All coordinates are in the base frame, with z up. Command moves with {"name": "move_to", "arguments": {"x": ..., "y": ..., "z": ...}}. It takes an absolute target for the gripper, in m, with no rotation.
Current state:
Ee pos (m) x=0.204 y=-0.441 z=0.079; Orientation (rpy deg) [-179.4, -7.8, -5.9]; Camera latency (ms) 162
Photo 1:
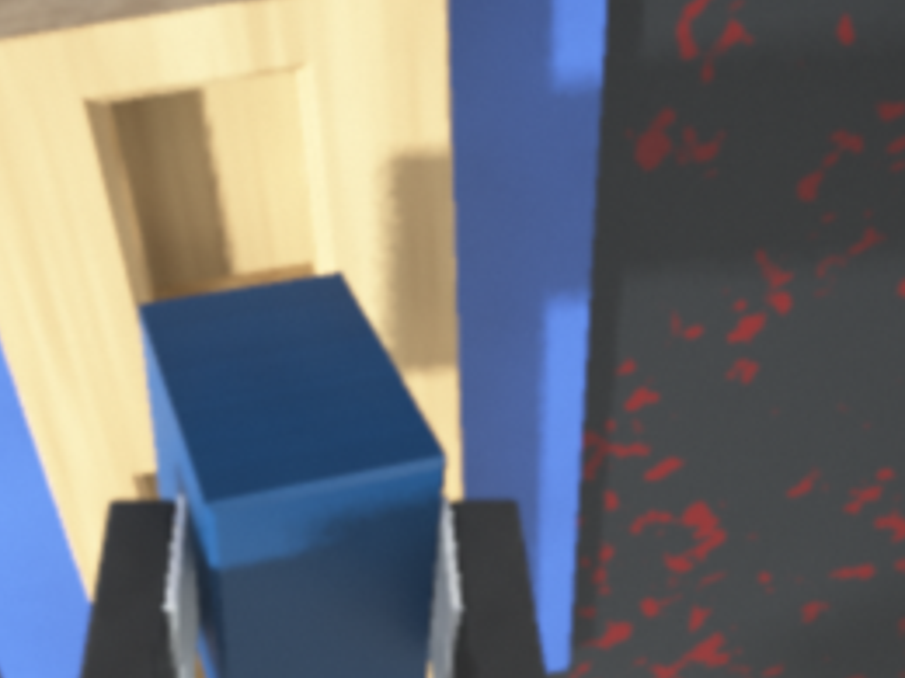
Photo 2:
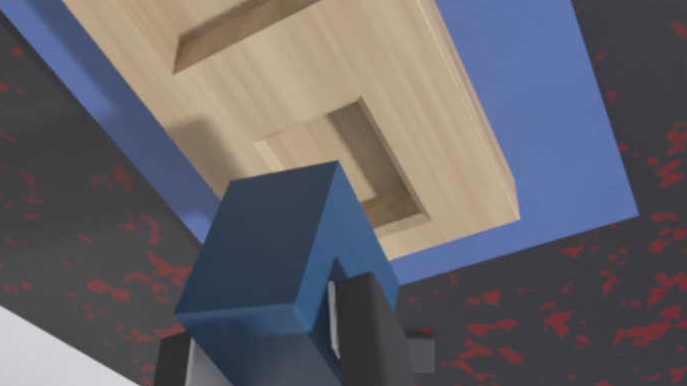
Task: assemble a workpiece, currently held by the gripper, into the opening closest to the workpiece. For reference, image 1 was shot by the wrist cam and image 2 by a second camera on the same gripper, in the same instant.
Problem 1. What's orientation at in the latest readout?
[-179.4, -7.8, -5.9]
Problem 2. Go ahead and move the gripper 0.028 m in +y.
{"name": "move_to", "arguments": {"x": 0.204, "y": -0.413, "z": 0.079}}
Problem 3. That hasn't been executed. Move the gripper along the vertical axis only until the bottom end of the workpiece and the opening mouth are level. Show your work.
Now at x=0.204 y=-0.441 z=0.079
Move by x=0.000 y=0.000 z=-0.028
x: 0.204 + 0.000 = 0.204
y: -0.441 + 0.000 = -0.441
z: 0.079 - 0.028 = 0.051
Final answer: {"name": "move_to", "arguments": {"x": 0.204, "y": -0.441, "z": 0.051}}
